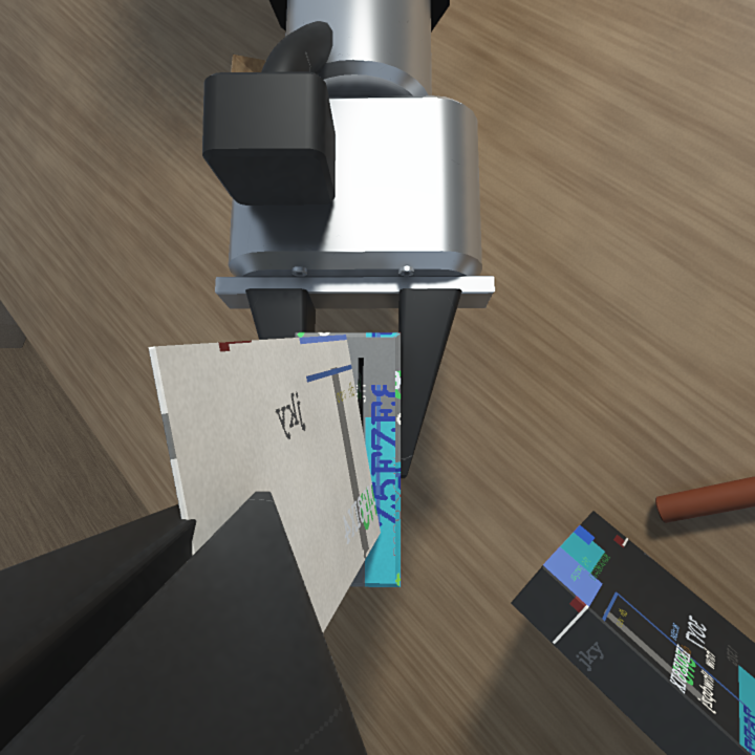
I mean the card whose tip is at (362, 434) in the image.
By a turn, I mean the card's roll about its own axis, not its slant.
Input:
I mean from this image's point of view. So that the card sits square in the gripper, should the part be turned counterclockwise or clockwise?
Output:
clockwise

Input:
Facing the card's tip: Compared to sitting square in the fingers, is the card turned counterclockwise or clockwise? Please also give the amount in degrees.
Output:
clockwise, 10°

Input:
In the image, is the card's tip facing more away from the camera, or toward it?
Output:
away

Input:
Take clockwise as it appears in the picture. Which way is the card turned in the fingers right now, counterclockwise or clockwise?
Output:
counterclockwise
